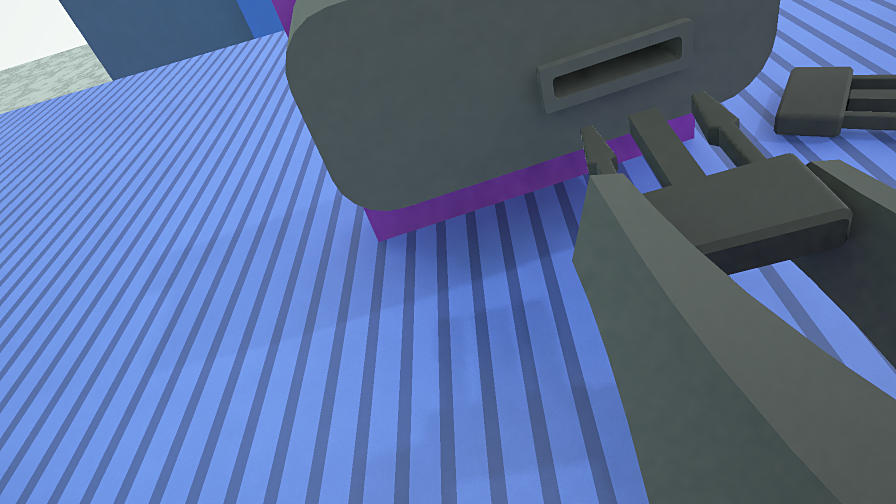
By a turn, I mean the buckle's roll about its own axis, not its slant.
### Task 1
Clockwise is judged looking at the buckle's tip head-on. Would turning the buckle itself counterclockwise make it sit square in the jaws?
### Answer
Yes

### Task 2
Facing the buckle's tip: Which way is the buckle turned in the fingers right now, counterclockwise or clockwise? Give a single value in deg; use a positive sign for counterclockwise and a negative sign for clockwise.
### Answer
-21

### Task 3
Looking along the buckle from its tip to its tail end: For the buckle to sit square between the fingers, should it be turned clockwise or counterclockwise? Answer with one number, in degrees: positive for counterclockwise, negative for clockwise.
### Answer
21
